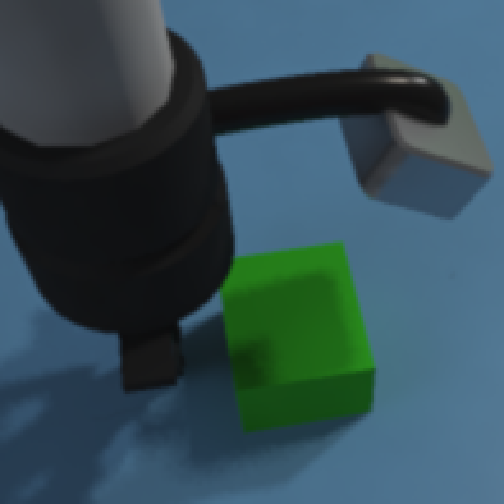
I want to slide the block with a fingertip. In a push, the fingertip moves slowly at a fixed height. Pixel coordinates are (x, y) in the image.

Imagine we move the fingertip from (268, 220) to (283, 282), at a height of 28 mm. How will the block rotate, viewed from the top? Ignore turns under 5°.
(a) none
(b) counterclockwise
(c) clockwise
a
